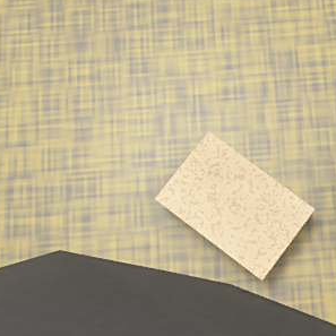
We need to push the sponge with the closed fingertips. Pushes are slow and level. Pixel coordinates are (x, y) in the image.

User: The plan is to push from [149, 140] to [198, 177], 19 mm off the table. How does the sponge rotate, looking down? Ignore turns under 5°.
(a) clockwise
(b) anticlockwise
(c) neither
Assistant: c
